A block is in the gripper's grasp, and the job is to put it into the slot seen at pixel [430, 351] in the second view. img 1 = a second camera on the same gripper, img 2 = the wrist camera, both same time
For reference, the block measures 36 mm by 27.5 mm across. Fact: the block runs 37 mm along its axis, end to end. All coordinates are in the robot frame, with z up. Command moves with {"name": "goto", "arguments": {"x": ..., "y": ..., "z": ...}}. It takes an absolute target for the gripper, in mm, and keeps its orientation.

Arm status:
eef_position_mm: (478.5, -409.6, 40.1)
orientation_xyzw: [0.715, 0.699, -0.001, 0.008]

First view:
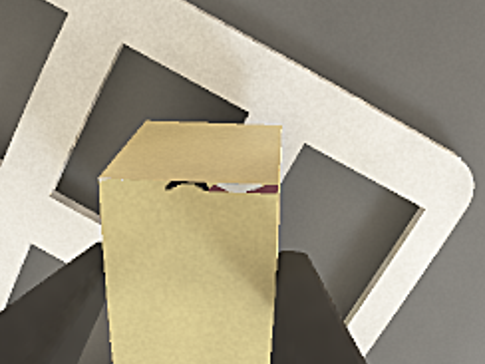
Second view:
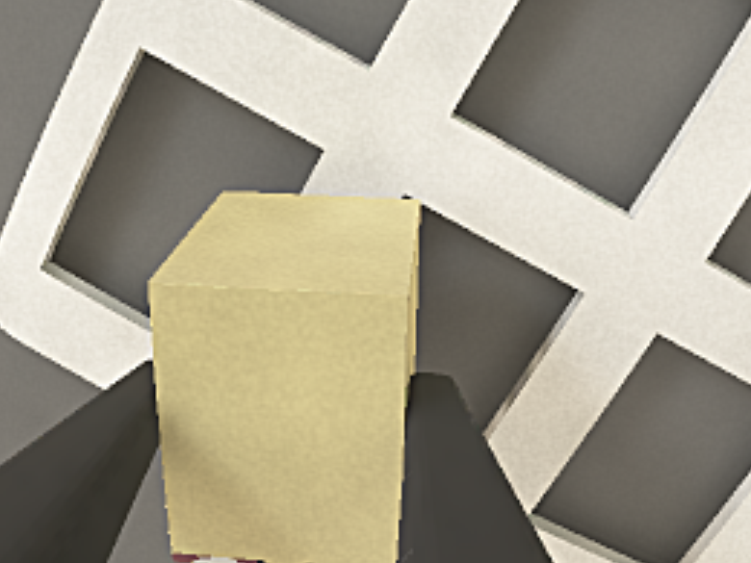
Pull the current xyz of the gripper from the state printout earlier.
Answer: (478.5, -409.6, 40.1)
